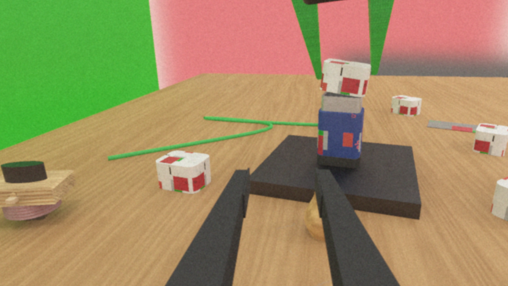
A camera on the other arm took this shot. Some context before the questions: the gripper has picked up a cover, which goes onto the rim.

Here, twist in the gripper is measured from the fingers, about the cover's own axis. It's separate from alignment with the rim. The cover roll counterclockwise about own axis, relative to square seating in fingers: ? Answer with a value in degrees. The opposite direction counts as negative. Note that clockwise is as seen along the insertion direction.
-10

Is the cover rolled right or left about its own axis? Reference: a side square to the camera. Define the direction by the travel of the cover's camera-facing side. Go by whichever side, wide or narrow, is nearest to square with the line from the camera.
Left

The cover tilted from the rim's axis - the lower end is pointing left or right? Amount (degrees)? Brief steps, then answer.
Lower end at [343, 90]
20 mm back along its center line: [347, 67]
If it were straight, that would be at [344, 67]
The difference has a component of 2.7 px right
At about 1.21 px/mm, that's 2.7 / 1.21 = 2.2 mm
Its tail end leans asin(2.2 / 20) = 6° that way, so its lower end points left
So: Left, 6°
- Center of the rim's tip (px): [342, 94]
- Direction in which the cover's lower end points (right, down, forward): [-0.10, 0.93, 0.35]
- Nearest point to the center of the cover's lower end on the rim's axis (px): [342, 91]
